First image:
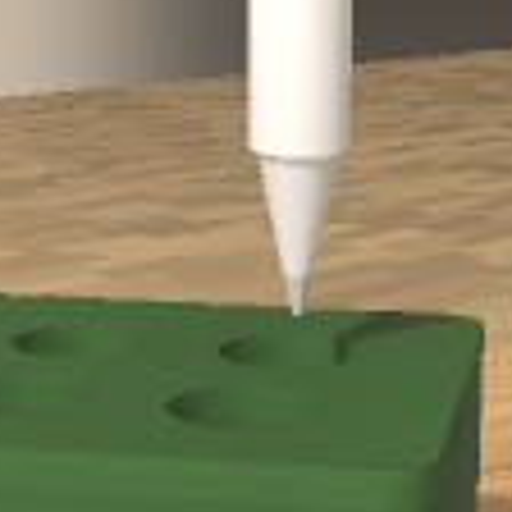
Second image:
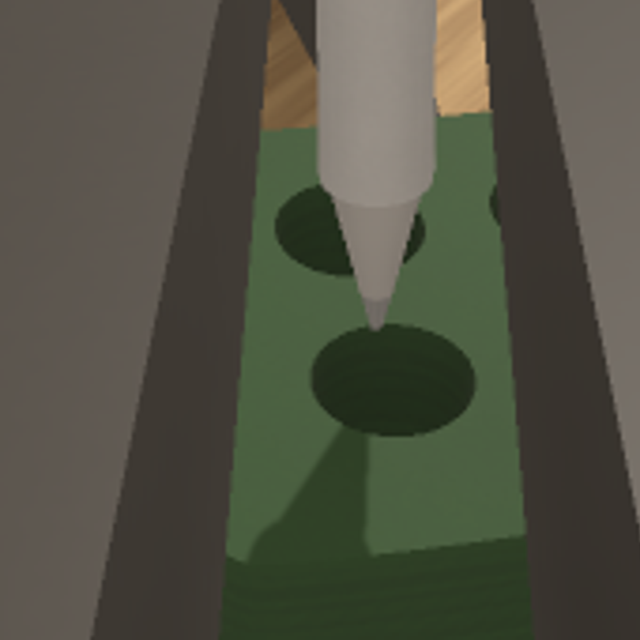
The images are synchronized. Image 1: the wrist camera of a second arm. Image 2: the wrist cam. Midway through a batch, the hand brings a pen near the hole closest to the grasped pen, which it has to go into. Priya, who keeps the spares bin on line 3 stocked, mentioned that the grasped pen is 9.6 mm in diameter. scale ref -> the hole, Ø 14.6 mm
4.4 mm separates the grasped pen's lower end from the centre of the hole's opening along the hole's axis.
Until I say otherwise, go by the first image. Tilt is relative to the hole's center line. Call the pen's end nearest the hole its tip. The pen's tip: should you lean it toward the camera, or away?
toward

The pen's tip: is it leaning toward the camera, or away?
away

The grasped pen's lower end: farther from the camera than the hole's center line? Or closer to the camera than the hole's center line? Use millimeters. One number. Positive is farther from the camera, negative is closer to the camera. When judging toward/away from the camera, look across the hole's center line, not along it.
-2.8

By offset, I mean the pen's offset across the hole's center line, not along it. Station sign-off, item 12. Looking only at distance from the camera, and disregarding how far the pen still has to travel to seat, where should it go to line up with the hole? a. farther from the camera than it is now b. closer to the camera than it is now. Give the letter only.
a

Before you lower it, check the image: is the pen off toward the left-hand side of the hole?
No
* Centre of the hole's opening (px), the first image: (289, 350)
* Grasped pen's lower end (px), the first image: (297, 313)
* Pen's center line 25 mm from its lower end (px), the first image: (299, 58)
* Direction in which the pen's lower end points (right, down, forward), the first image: [-0.02, 0.93, 0.36]
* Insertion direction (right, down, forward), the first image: [-0.01, 0.97, 0.25]
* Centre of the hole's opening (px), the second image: (393, 379)
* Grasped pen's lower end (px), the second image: (376, 326)
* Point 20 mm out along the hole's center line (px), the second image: (404, 215)
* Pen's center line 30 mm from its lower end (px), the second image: (376, 42)
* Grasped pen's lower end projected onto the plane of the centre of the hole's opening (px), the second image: (374, 360)
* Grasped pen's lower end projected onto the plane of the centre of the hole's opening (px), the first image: (296, 357)

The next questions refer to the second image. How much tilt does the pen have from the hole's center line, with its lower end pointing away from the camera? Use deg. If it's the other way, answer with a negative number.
-6

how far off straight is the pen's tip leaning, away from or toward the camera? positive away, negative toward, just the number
-6°

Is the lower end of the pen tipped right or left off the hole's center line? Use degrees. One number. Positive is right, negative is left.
3

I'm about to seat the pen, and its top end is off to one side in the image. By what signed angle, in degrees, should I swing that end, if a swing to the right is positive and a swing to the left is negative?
3°
